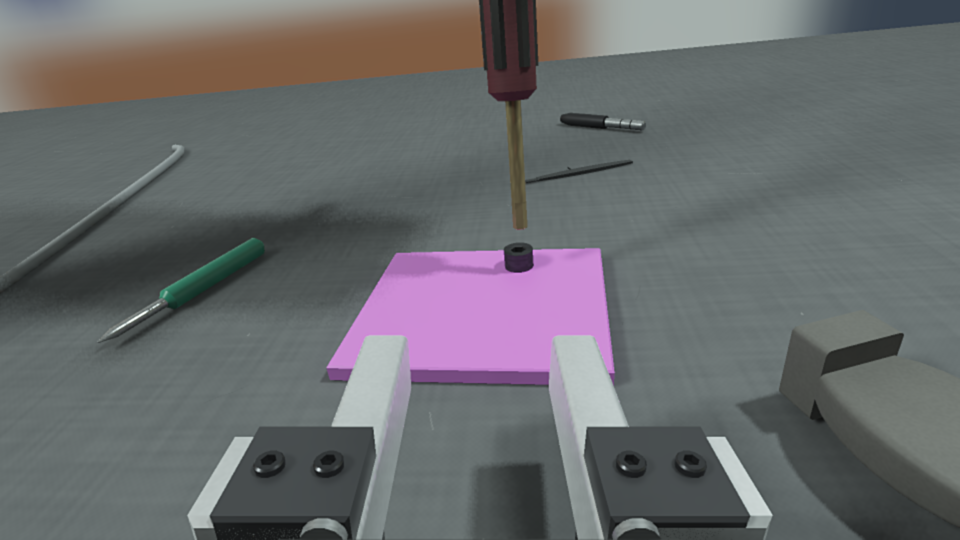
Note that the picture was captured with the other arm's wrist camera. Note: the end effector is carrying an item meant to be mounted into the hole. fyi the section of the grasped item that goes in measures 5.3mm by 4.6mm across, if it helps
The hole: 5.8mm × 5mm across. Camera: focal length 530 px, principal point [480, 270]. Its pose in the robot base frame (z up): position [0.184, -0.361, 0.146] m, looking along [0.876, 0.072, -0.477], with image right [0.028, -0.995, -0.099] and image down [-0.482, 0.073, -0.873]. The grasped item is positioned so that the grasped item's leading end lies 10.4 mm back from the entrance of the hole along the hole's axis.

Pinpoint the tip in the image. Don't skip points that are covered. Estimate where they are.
[520, 228]
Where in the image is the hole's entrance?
[518, 248]
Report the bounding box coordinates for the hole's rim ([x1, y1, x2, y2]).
[510, 245, 525, 252]
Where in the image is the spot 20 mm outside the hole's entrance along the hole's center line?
[514, 199]
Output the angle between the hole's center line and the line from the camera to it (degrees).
63.4°
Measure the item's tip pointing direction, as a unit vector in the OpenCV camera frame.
[0.08, 0.94, 0.34]
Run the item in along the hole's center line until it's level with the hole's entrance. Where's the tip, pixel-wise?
[522, 253]
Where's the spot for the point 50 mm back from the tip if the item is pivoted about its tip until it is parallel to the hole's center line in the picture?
[510, 85]
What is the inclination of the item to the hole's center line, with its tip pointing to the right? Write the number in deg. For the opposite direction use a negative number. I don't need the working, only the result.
-0.6
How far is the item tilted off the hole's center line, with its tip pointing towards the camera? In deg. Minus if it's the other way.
8.6
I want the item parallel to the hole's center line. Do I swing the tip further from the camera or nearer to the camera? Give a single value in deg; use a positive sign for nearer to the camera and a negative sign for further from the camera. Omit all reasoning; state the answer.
-8.6
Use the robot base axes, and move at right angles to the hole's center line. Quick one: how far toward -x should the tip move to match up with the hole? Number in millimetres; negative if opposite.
-4
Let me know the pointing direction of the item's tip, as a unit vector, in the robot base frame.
[-0.15, 0.01, -0.99]
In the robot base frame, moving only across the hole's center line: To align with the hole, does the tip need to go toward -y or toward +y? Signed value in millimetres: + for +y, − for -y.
1
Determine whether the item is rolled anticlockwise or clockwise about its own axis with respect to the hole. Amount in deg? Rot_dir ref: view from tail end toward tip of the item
Hard to tell from this view: somewhere between 5.0° clockwise and 28.0° anticlockwise. I'd look again from closer, or from another side.
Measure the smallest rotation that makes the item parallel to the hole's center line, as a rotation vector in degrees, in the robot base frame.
[-1, -9, 0]
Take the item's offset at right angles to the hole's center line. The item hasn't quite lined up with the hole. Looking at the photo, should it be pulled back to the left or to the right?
It should be pulled back to the left.
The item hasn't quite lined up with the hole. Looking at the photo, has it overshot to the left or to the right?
It has overshot to the right.
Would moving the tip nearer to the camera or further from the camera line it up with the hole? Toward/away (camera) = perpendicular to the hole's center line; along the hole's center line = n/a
further
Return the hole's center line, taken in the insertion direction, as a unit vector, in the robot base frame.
[0.00, 0.00, -1.00]
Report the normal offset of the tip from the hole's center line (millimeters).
4 mm
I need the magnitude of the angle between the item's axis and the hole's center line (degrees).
8.6°
